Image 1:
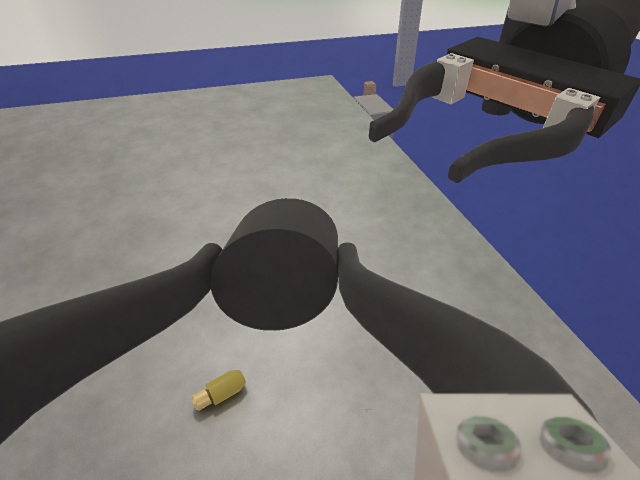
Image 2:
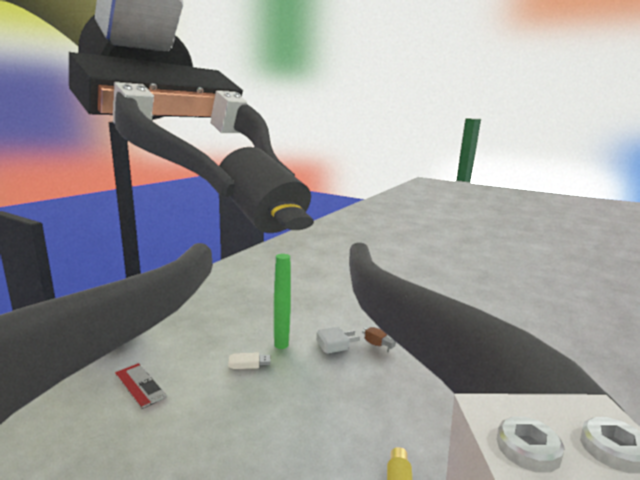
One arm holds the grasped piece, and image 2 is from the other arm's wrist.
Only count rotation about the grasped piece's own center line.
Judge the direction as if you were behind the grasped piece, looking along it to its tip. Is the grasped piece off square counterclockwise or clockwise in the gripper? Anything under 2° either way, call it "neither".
Counterclockwise
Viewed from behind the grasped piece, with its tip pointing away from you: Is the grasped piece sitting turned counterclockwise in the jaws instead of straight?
Yes
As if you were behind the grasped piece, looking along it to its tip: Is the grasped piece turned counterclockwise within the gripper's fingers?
Yes
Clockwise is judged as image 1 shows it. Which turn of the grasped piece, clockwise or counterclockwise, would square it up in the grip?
Clockwise
